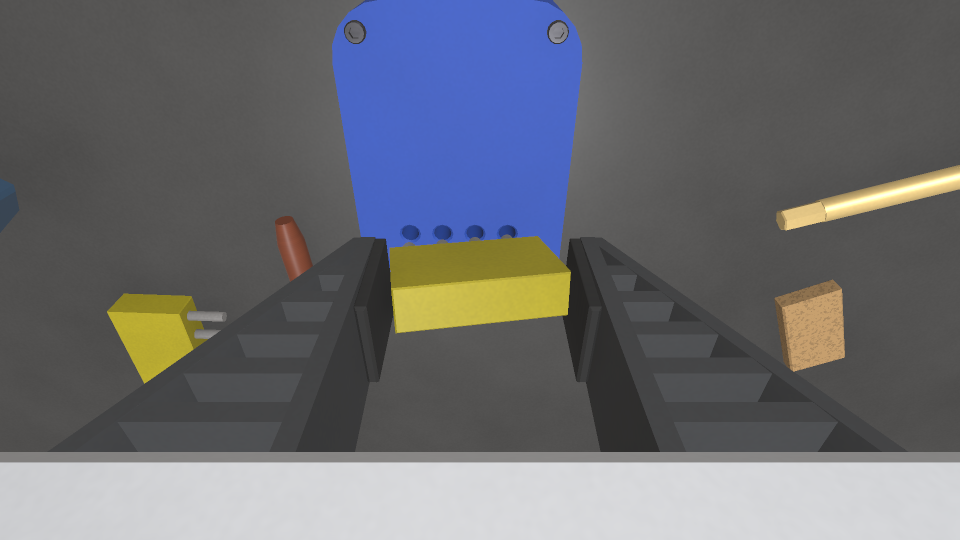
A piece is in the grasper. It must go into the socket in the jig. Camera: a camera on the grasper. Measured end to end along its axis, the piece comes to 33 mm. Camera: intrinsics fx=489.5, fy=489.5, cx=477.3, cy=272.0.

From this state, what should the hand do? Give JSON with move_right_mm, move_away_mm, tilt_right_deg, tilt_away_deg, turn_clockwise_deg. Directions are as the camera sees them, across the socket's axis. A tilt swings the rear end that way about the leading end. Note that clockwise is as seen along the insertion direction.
{"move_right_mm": -0.1, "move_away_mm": -1.3, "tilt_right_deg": -9, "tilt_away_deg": 14, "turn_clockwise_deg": 0}
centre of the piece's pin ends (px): (458, 244)
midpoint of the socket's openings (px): (458, 233)
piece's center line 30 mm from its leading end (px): (481, 295)
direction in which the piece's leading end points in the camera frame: [-0.18, -0.38, 0.91]
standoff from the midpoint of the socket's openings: 2.8 mm
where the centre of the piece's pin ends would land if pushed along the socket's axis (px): (458, 238)
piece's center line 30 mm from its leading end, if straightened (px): (453, 327)
